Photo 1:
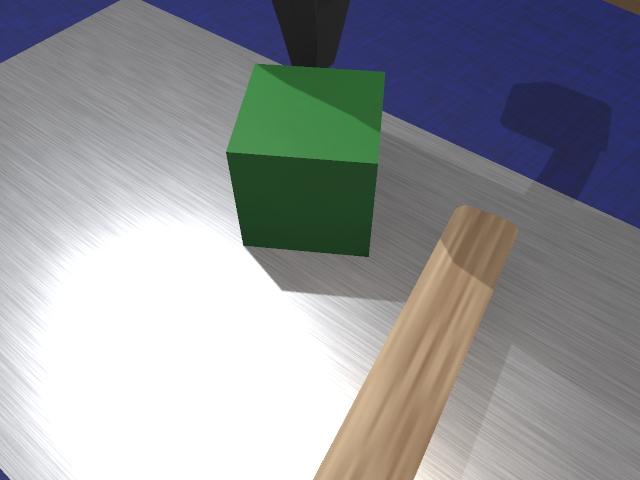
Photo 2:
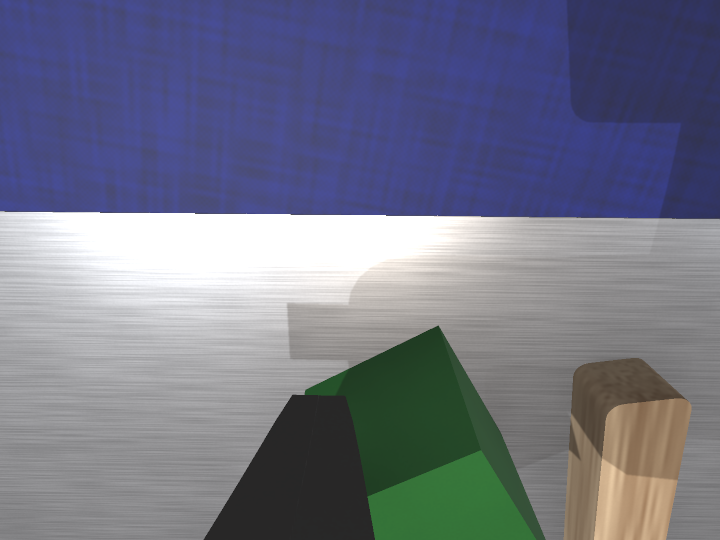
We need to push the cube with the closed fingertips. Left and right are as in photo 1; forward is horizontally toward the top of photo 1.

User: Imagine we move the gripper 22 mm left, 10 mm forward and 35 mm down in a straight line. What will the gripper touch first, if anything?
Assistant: Nothing
